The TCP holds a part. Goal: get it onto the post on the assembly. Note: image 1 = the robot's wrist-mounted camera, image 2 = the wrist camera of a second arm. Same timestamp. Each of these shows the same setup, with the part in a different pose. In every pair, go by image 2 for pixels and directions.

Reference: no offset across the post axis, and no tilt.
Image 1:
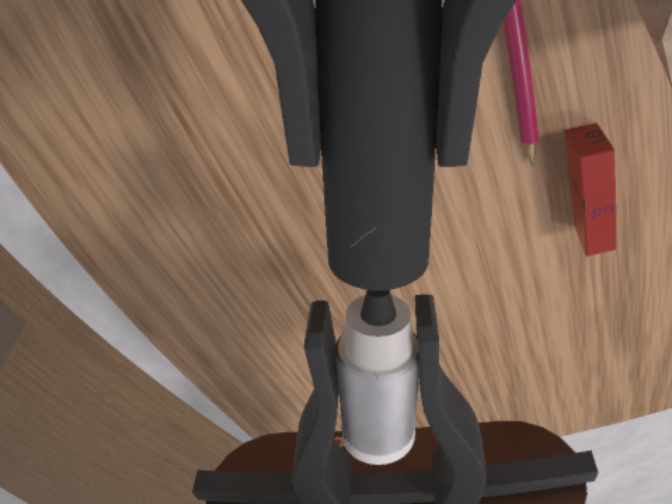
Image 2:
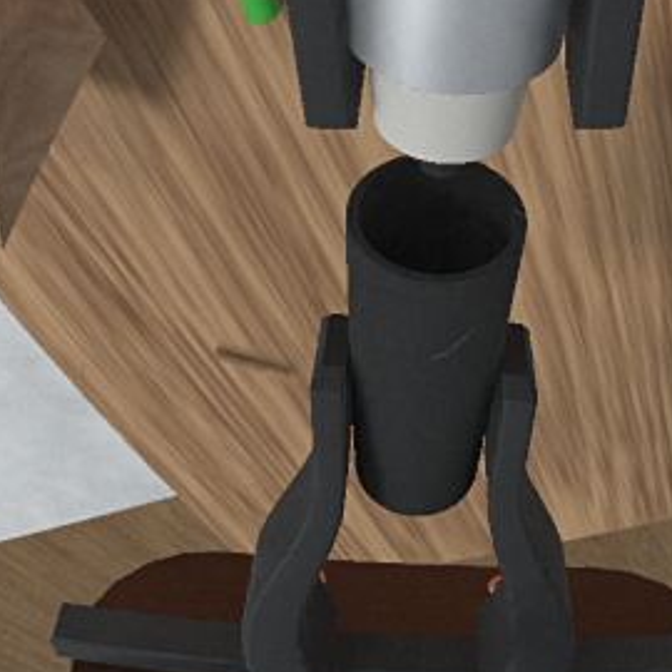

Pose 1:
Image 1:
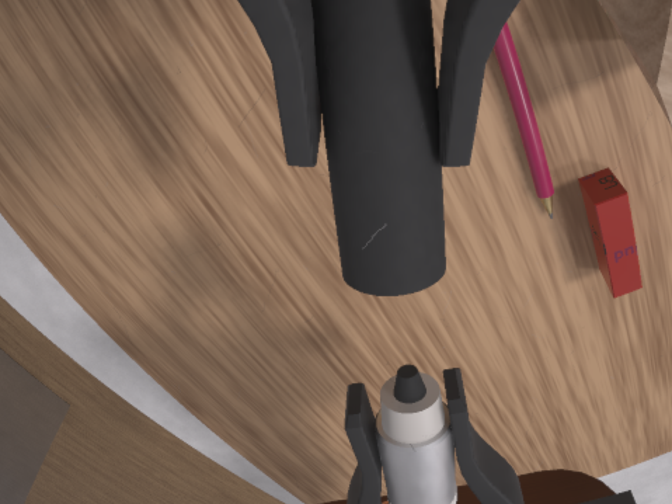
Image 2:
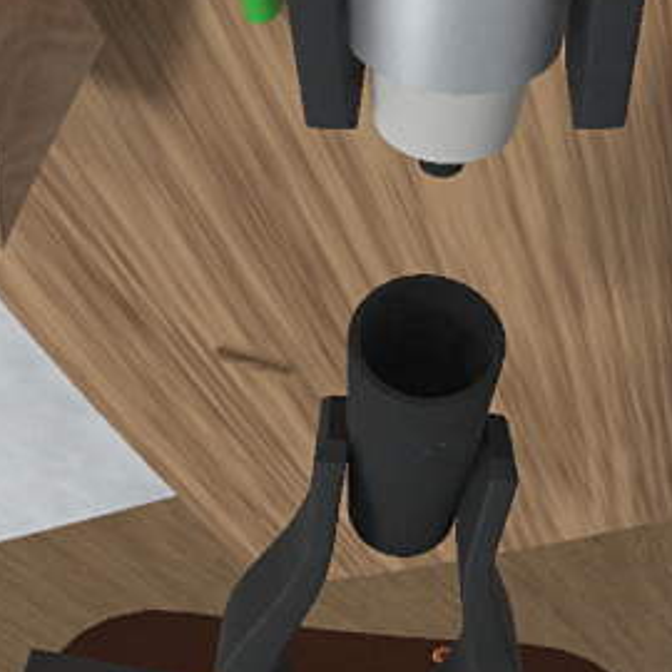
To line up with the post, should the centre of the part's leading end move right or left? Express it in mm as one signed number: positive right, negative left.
-0.1
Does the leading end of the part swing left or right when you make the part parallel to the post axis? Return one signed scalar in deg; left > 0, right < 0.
2
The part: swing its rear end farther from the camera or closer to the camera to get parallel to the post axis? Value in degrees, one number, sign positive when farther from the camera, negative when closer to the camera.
-3
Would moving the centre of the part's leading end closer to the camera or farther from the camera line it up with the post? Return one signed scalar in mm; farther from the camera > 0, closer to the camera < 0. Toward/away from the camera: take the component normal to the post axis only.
1.9
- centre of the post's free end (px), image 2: [441, 161]

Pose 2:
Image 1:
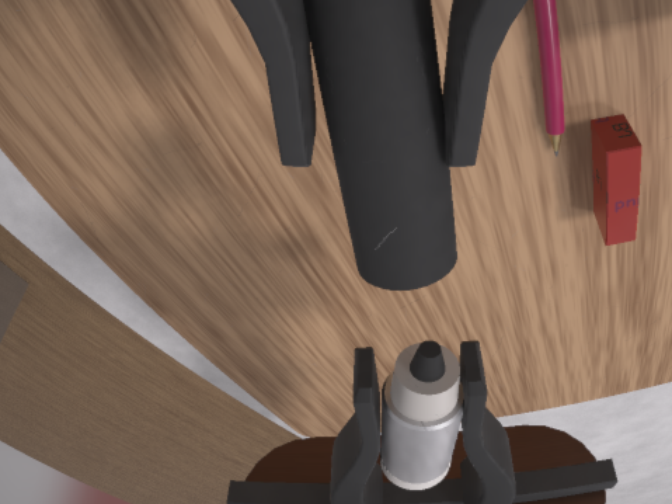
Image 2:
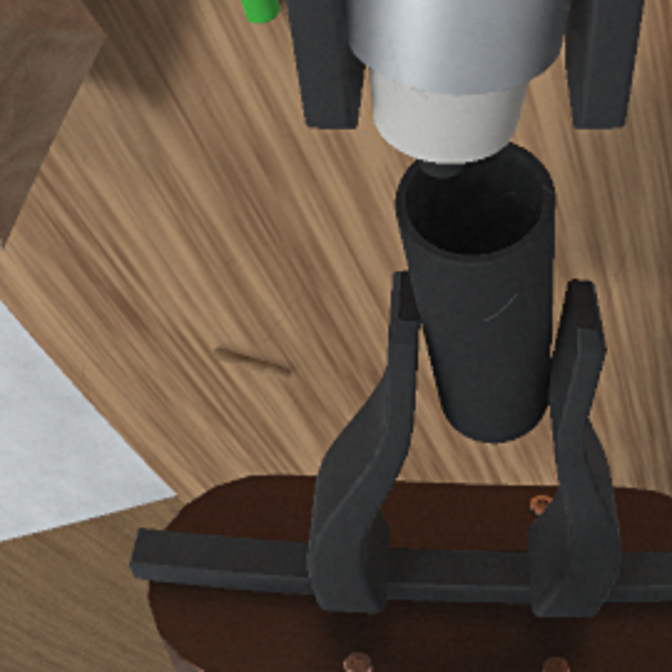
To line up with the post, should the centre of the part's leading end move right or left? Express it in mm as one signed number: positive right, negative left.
-3.5
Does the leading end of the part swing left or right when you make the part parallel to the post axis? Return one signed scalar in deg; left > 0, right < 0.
-8
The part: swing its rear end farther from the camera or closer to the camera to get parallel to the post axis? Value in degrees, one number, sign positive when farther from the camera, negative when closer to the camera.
-8
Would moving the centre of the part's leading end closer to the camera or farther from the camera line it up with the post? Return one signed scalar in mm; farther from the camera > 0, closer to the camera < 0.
-9.0
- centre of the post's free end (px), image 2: [441, 161]

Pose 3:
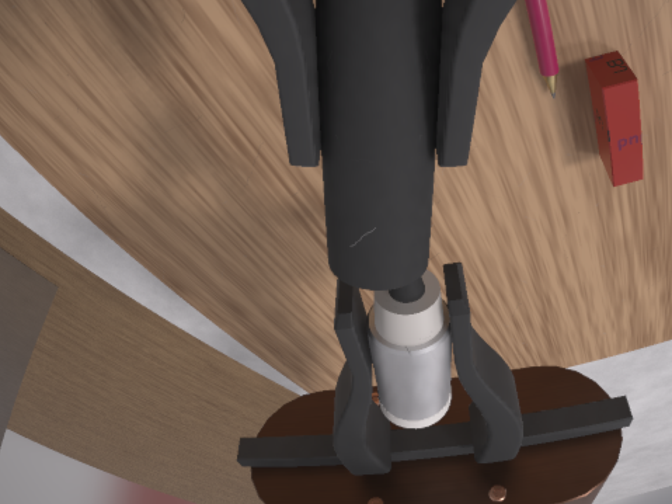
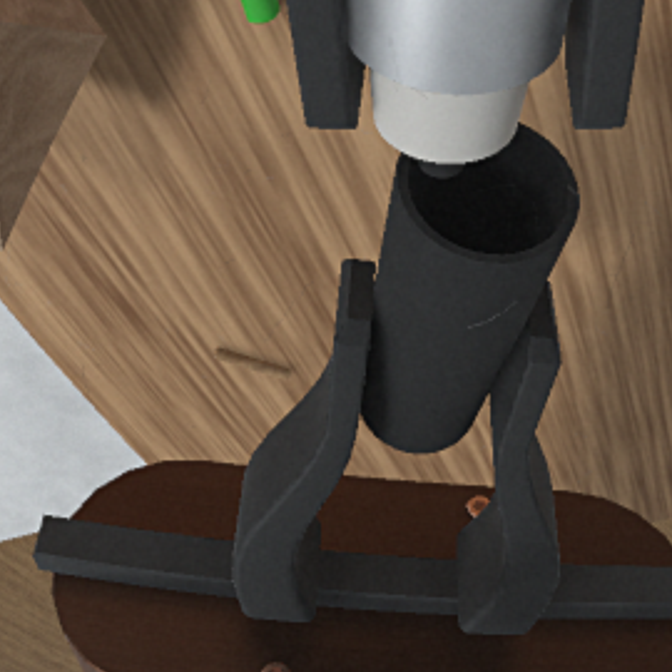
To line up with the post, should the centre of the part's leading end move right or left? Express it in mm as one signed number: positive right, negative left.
-4.4
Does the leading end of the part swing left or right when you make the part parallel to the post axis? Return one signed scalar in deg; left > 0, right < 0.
6
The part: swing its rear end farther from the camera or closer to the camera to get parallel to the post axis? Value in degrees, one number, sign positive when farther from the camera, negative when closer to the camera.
-8
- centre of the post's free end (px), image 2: [441, 161]

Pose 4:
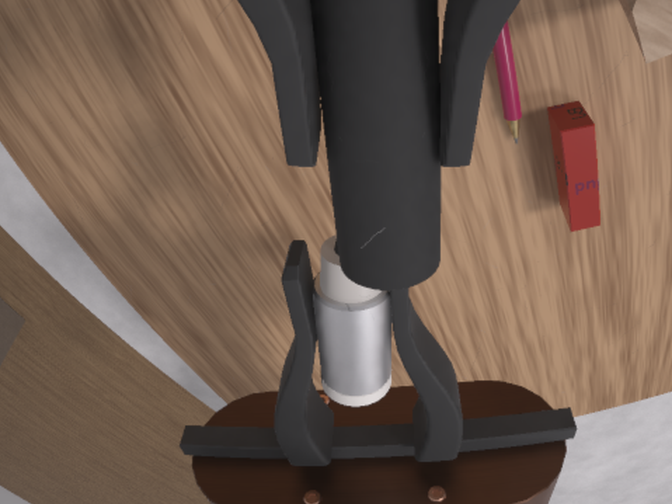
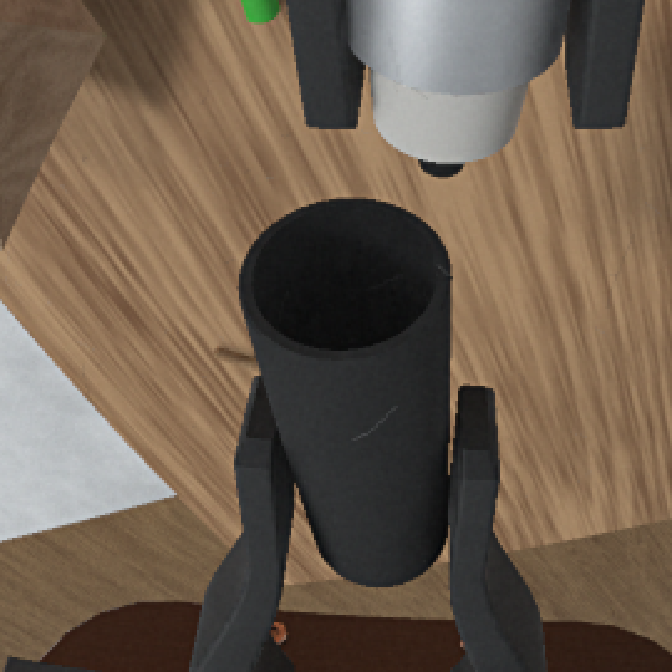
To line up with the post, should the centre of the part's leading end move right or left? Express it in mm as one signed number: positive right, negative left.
7.7
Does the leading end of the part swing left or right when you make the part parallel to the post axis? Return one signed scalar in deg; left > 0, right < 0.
-3
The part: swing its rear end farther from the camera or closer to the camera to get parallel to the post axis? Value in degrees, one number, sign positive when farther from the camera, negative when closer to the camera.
0
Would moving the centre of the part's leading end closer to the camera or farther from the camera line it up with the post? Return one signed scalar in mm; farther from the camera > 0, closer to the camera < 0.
12.3
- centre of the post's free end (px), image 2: [441, 161]

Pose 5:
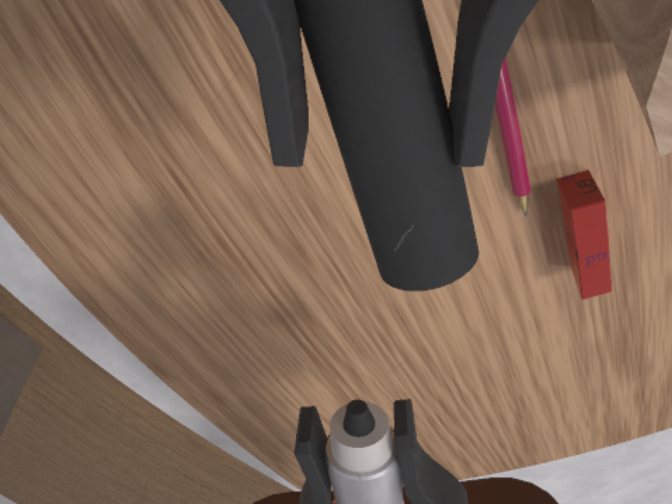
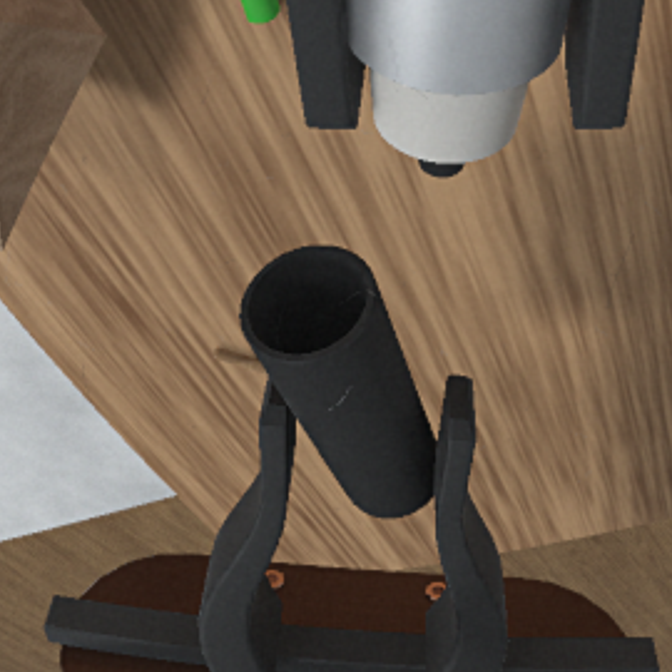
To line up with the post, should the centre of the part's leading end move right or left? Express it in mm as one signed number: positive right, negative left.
13.6
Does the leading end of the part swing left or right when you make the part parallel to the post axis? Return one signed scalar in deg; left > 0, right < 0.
-13
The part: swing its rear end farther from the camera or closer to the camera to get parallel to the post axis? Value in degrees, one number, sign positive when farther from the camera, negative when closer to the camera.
-2
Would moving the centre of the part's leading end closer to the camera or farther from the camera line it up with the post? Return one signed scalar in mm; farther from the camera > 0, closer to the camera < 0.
-7.6
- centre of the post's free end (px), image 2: [441, 161]
